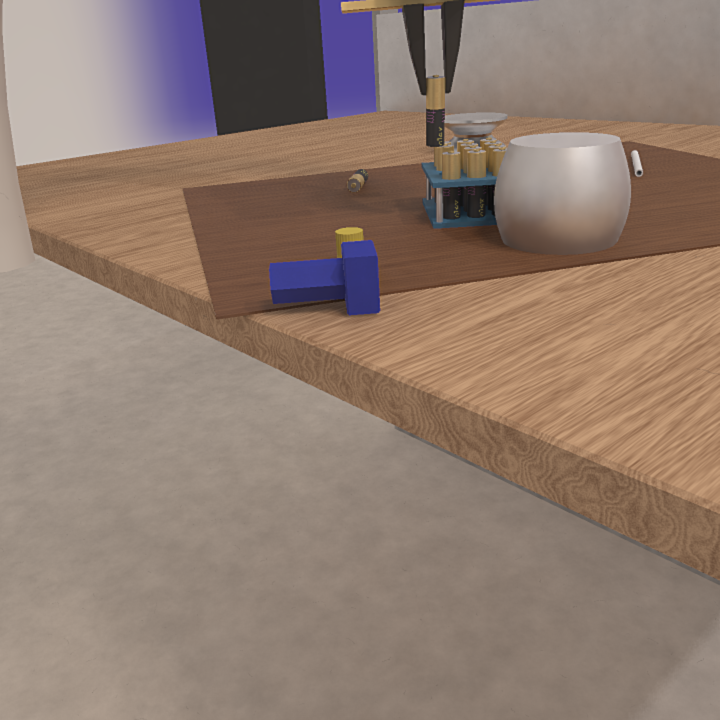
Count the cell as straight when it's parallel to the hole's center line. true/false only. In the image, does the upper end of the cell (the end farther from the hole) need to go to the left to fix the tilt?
true

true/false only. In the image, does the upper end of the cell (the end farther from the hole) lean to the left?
false

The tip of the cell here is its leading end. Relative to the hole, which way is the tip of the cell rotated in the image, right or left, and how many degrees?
Left, 2 degrees

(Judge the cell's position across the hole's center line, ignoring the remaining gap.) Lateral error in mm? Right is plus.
-10 mm

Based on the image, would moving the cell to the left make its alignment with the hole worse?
Yes

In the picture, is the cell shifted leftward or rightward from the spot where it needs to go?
It's shifted leftward.
